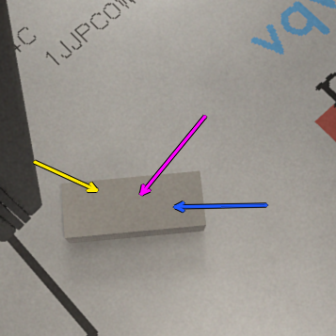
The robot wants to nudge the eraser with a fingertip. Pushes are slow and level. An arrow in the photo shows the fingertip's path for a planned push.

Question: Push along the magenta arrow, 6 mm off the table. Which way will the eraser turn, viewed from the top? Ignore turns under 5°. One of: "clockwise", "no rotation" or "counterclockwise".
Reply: clockwise
